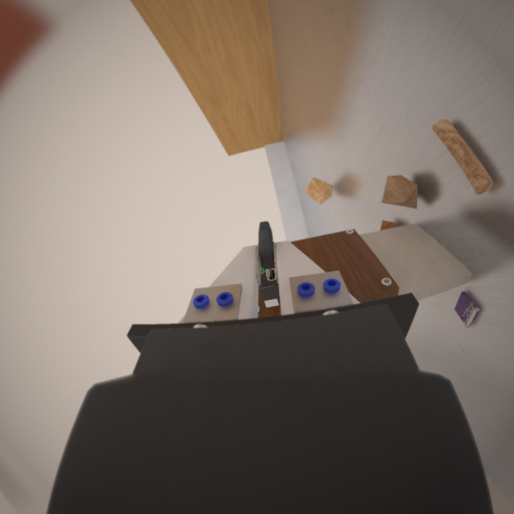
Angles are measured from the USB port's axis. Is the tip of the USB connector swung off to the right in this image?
No.
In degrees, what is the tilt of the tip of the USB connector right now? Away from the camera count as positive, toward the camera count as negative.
+10°
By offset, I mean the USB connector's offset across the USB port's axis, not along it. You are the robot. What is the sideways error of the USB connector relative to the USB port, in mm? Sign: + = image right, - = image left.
-1.2 mm
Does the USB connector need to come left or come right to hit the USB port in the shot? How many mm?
Right, 1.2 mm
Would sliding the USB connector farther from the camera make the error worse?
No
